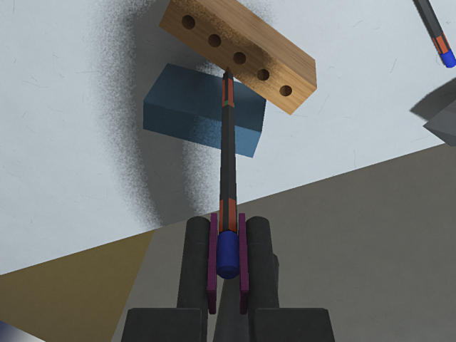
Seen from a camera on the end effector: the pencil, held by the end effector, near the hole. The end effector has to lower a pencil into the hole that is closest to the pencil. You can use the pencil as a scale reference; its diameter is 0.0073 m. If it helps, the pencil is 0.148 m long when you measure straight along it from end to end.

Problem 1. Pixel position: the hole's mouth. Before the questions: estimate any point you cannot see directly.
x=239, y=58

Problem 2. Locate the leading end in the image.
x=228, y=66

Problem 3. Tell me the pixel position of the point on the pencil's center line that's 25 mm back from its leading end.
x=228, y=85

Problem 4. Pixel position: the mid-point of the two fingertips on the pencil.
x=227, y=225

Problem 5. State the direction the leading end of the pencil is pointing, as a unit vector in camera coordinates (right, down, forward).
[0.00, -0.67, 0.74]

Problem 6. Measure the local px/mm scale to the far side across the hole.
1.4

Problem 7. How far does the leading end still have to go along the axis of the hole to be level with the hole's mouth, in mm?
18.9 mm

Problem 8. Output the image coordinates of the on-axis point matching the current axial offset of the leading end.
x=235, y=71

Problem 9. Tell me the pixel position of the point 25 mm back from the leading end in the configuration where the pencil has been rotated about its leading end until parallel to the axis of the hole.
x=221, y=86

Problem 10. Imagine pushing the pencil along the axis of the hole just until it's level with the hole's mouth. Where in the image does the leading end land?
x=232, y=54

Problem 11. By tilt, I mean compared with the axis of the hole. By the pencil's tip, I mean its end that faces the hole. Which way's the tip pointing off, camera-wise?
Away from the camera.

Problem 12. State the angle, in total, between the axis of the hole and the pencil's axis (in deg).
9 degrees
